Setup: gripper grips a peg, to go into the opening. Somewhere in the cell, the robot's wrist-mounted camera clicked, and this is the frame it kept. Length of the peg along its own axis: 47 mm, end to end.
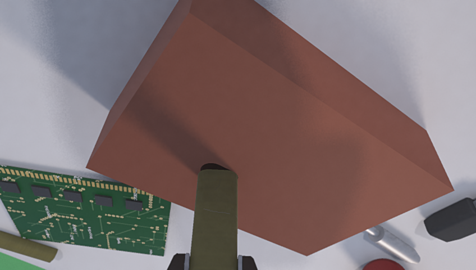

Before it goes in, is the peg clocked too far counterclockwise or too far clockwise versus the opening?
counterclockwise
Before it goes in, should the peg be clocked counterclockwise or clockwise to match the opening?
clockwise
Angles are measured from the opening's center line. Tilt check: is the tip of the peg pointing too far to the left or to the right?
left
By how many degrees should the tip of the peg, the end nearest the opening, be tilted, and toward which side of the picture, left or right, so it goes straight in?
2° to the right
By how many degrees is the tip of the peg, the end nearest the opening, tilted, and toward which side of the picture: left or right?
2° to the left
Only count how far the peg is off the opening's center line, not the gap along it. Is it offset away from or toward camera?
Away
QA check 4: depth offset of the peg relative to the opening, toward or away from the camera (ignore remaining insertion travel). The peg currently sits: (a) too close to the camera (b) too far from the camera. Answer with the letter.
b
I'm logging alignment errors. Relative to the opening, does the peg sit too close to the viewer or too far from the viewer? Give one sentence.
It sits too far from the viewer.
